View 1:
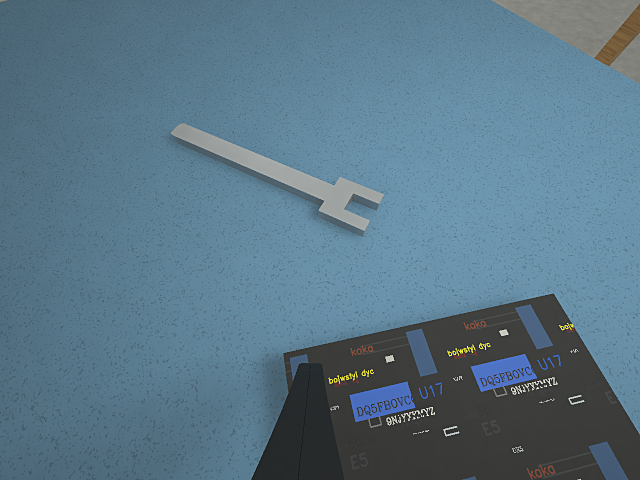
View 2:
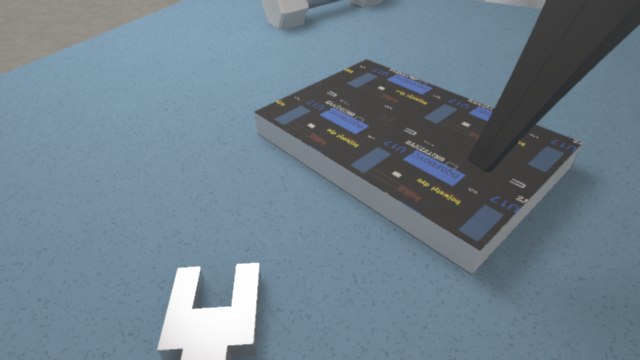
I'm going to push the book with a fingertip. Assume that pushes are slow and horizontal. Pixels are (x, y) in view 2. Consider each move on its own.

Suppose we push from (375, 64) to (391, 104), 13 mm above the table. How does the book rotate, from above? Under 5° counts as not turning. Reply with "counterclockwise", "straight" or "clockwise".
counterclockwise

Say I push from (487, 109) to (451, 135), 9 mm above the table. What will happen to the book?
It slides, and turns clockwise by about 10° (seen from above).

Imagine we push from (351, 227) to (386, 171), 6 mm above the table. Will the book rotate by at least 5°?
No.

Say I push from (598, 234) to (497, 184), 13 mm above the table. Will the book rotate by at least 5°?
No.

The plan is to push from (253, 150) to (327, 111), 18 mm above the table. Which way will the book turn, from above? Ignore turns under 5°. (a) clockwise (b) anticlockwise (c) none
a

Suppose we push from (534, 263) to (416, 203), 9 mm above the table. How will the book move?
It slides, and turns clockwise by about 15° (seen from above).

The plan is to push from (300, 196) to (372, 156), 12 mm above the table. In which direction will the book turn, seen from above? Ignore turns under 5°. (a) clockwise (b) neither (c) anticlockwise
b
